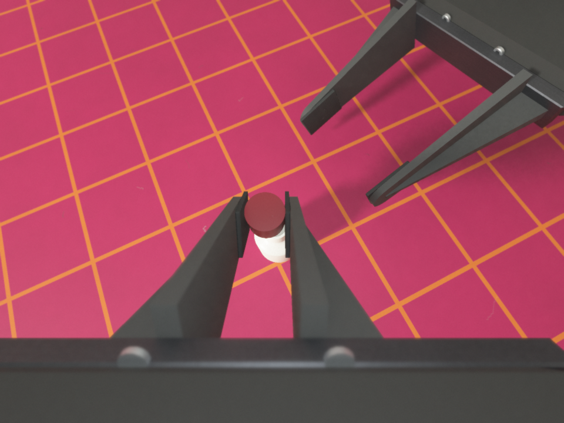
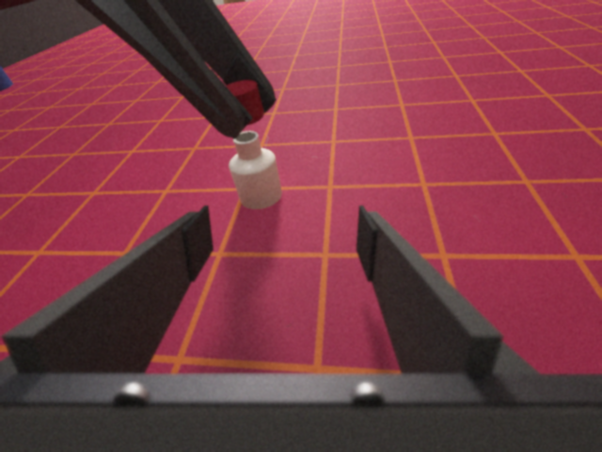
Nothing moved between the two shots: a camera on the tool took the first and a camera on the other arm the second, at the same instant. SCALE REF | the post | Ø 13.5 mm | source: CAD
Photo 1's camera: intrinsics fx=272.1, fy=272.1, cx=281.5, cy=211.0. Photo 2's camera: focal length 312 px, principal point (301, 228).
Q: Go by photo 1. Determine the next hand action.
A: Shift the gripped object 3.7 mm right and 1.5 mm towards the camera. Then push it straight on.
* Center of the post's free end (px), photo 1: (275, 226)
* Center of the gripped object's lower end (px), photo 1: (266, 220)
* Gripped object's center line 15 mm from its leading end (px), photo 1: (264, 211)
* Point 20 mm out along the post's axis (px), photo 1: (273, 214)
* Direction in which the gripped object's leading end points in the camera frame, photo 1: [0.00, 0.30, 0.96]
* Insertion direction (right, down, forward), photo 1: [0.03, 0.32, 0.95]
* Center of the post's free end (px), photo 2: (245, 137)
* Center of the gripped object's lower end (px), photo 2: (247, 118)
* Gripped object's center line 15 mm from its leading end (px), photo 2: (238, 88)
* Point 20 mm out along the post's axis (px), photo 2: (235, 99)
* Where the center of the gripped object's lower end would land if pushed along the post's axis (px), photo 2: (251, 133)
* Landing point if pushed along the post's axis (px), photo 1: (268, 225)

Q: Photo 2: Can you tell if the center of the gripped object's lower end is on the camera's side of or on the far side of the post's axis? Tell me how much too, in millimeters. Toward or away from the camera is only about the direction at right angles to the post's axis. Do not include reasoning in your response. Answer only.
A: Far side, 2.4 mm

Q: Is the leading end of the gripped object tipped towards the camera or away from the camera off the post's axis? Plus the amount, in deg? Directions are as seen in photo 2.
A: 0 degrees

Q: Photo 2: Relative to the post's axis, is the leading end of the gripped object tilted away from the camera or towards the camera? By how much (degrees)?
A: 0 degrees

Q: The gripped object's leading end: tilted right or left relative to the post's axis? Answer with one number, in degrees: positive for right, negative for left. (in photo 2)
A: 2
